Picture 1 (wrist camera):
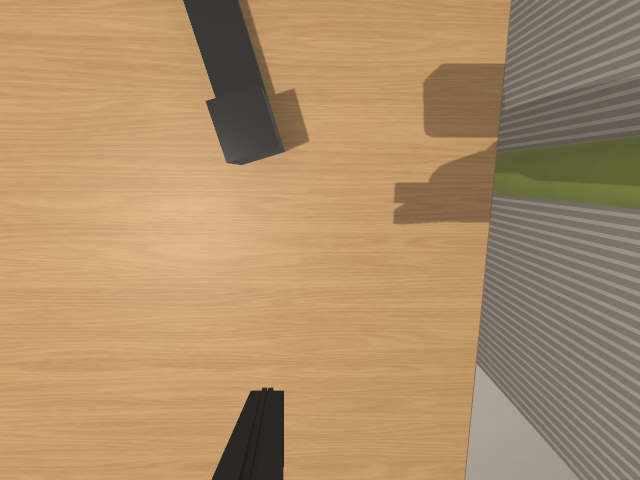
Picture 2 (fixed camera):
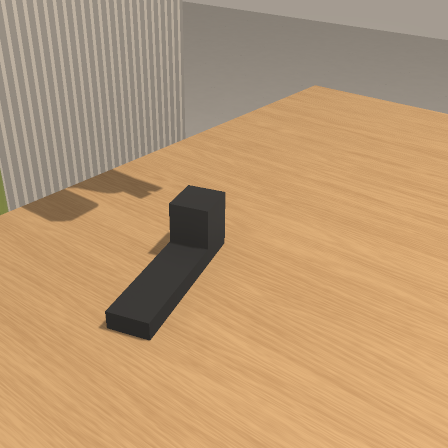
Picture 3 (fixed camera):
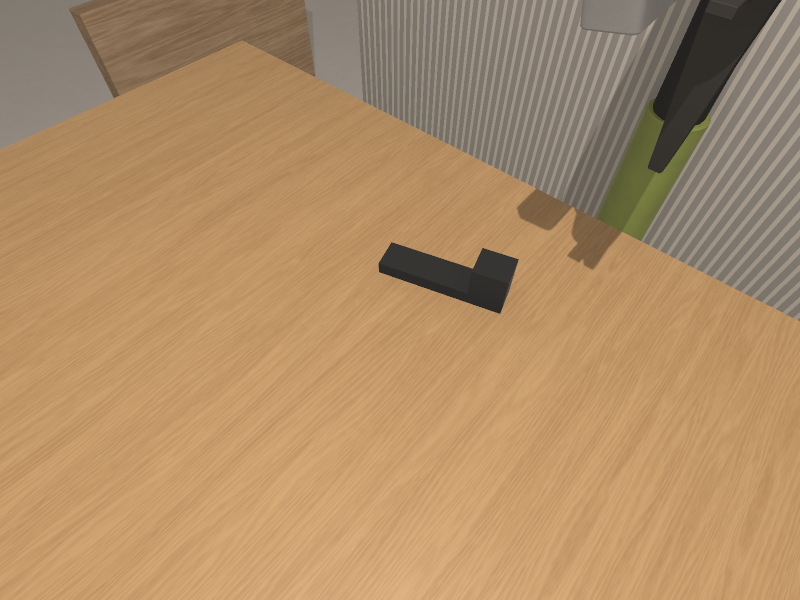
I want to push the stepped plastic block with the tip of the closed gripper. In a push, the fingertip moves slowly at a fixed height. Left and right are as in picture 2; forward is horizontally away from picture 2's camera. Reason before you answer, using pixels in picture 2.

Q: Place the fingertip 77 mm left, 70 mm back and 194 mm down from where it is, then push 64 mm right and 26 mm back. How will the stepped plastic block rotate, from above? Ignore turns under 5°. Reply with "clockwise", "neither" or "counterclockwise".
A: Center of mass: (182, 250)
Path: (148, 234) to (219, 249)
Looking along the push, its line passes 32 mm left of the center of mass.
Pushing on the left turns it clockwise.
Answer: clockwise
